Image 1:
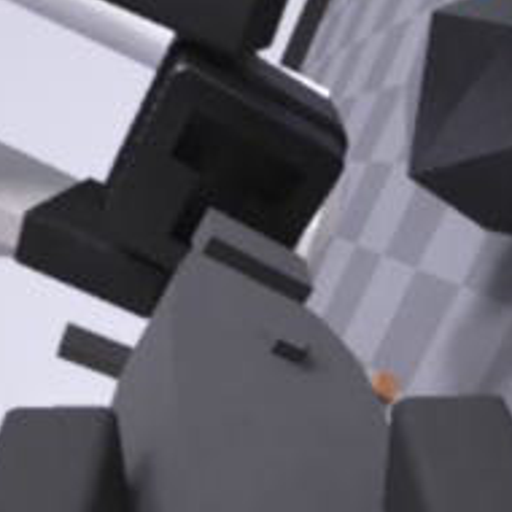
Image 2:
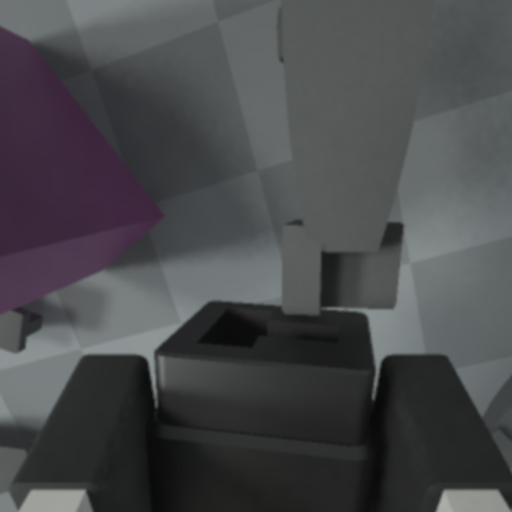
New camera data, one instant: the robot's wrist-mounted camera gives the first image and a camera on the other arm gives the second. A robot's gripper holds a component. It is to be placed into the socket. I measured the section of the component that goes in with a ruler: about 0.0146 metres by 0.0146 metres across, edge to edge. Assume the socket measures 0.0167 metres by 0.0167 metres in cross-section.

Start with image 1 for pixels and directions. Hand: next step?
Swing the component's back end 3° left, pivoting on its tip. Move the component 1.9 mm left and 10.1 mm closer to the camera. Then slide it straight in.
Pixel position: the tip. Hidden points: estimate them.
(231, 276)
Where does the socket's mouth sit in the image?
(219, 197)
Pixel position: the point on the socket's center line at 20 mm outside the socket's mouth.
(216, 258)
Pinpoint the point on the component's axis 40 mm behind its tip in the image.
(249, 445)
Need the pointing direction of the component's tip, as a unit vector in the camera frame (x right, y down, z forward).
[-0.06, -0.54, 0.84]
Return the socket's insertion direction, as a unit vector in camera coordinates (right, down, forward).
[-0.01, -0.56, 0.83]
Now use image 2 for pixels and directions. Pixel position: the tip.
(340, 304)
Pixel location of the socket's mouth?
(275, 328)
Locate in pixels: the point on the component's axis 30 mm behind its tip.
(354, 51)
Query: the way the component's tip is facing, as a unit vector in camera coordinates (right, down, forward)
[0.00, 0.94, 0.35]
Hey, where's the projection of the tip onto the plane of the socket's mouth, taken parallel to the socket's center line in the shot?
(338, 320)
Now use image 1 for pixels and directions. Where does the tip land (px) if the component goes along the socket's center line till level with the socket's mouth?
(231, 268)
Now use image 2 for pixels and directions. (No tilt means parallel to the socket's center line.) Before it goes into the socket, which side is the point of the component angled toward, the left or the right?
It's angled toward the right.
